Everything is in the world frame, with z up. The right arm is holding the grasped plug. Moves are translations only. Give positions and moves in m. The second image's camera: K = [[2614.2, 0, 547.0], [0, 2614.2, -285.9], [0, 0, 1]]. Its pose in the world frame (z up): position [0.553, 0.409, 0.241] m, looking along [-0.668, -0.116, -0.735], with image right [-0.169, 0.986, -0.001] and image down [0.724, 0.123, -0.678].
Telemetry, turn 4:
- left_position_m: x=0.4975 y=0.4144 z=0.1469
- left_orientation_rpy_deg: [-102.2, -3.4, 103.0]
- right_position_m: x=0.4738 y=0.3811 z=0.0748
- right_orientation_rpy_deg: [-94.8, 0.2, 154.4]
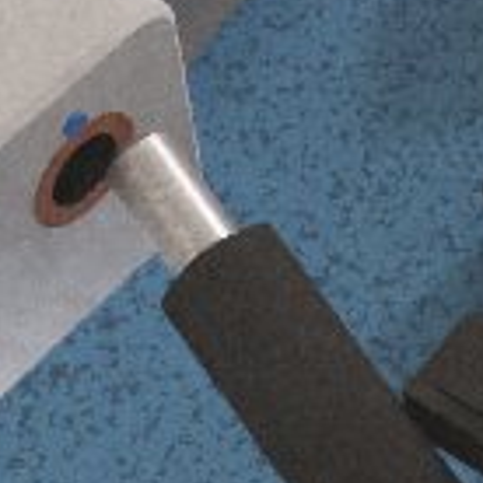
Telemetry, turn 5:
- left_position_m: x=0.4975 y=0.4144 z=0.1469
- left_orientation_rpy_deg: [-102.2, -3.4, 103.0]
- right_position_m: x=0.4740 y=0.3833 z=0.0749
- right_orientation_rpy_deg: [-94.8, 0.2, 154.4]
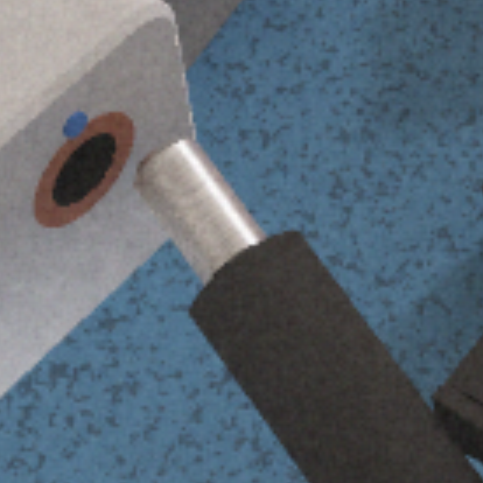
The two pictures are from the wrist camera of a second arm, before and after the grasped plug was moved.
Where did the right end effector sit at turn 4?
x=0.4738 y=0.3811 z=0.0748

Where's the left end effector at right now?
x=0.4975 y=0.4144 z=0.1469

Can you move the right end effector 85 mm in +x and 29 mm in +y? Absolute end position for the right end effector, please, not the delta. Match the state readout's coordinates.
x=0.5590 y=0.4123 z=0.0749
